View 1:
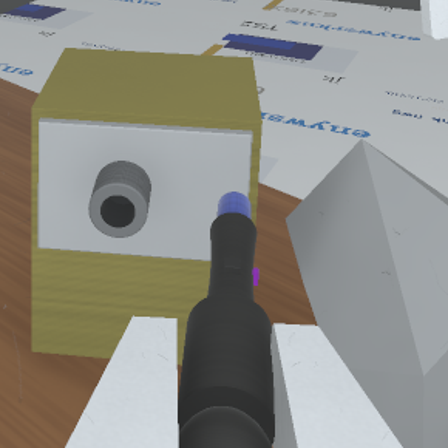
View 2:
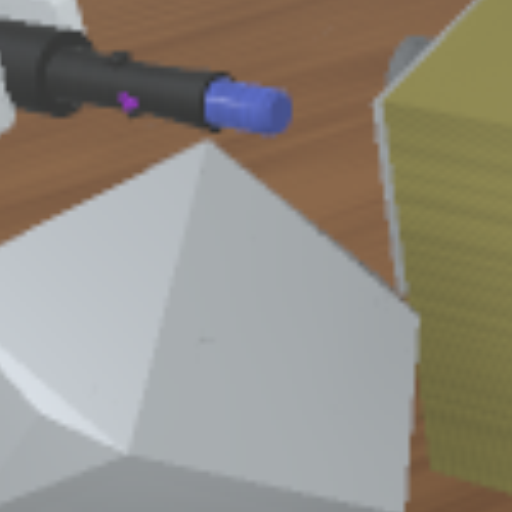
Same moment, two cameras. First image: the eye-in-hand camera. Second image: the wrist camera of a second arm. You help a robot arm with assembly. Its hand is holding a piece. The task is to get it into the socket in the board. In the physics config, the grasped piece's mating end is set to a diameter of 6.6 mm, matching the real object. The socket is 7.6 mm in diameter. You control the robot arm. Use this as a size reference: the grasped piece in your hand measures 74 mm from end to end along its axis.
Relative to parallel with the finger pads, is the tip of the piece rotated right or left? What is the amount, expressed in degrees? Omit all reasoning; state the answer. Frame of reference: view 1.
Right, 5 degrees

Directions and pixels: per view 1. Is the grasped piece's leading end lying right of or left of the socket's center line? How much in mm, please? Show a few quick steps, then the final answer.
Tip at (234, 204), socket at (117, 211)
Gap along the axis ≈ 6.0 mm
Pushed straight in, it lands at (233, 191)
Its miss has a component of 114.0 px right
Scale that way ≈ 4.78 px/mm
Offset = 114.0 / 4.78 = 23.8 mm
Final answer: Right, 23.8 mm

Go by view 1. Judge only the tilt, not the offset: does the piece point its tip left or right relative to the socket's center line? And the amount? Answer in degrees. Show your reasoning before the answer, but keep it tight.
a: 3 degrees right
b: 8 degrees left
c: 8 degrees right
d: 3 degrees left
Tip at (234, 204)
50 mm back along its center line: (227, 373)
If it were straight, that would be at (243, 360)
The difference has a component of 14.9 px left
At about 6.89 px/mm, that's 14.9 / 6.89 = 2.2 mm
Its tail end leans asin(2.2 / 50) = 3° that way, so its tip points right
Final answer: a

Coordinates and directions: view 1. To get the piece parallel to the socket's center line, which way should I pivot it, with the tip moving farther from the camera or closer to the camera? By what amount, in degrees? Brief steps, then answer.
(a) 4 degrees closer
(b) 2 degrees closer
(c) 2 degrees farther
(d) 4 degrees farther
If it were straight, the piece would be seen about 27° from end-on
It's seen about 29° from end-on
Its tail end leans 29 - 27 = 2° farther from the camera, so its tip points closer to the camera
Final answer: c

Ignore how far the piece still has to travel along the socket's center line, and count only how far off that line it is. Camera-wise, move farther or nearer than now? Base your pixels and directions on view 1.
Farther
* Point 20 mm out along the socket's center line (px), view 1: (107, 260)
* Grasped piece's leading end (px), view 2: (280, 113)
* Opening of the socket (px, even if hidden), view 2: (405, 76)
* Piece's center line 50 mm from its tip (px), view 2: (18, 64)
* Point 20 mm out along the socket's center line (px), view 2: (294, 56)
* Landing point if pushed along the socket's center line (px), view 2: (316, 120)

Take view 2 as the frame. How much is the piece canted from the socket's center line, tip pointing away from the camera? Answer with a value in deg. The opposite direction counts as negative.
-4

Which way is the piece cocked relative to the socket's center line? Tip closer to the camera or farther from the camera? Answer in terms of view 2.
Closer
